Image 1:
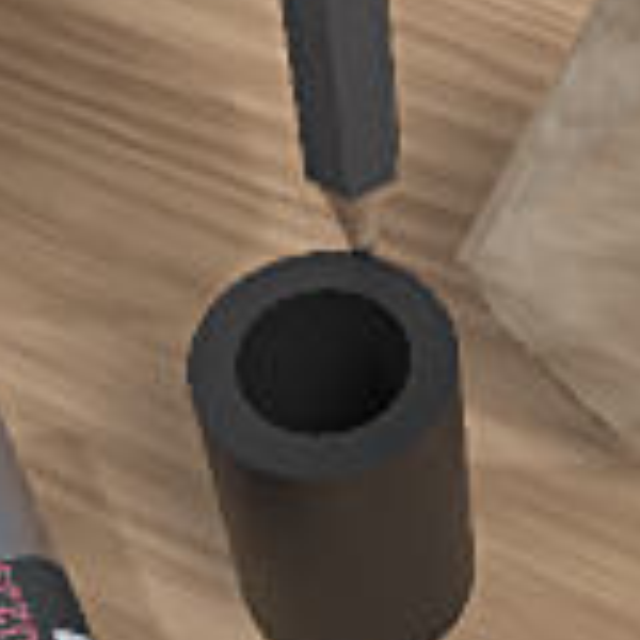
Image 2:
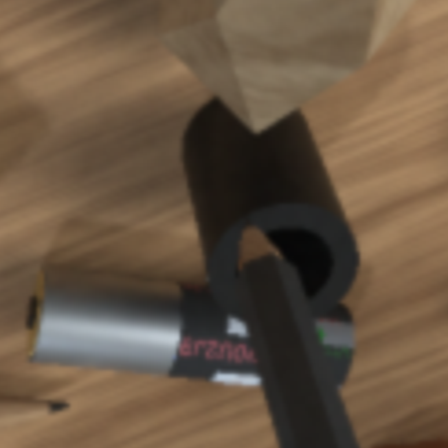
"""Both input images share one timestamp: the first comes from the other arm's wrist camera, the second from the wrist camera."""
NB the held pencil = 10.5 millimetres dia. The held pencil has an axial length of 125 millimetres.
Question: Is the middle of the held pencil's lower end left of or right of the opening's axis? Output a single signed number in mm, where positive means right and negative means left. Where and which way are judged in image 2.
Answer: -4
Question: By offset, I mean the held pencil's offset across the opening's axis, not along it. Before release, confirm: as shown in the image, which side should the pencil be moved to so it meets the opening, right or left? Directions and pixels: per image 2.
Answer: Right
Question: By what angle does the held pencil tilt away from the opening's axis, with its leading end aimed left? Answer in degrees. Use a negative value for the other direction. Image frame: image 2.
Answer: 1.1
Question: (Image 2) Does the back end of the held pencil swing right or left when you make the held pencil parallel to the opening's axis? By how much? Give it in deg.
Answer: 1.1° left
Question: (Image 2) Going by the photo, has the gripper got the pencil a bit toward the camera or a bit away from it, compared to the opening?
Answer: A bit toward the camera, 13 mm.
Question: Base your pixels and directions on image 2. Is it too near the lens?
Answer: Yes
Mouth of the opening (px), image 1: (323, 360)
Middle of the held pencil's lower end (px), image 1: (363, 260)
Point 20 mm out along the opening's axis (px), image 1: (304, 245)
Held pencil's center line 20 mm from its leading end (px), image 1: (351, 142)
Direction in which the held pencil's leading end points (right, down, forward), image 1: [0.00, 0.52, 0.85]
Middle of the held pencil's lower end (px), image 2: (246, 221)
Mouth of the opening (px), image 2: (285, 268)
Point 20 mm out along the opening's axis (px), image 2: (306, 337)
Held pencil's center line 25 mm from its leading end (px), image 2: (274, 306)
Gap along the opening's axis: 0 mm
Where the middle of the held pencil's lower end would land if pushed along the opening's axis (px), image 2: (246, 220)
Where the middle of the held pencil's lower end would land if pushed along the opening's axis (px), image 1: (364, 261)
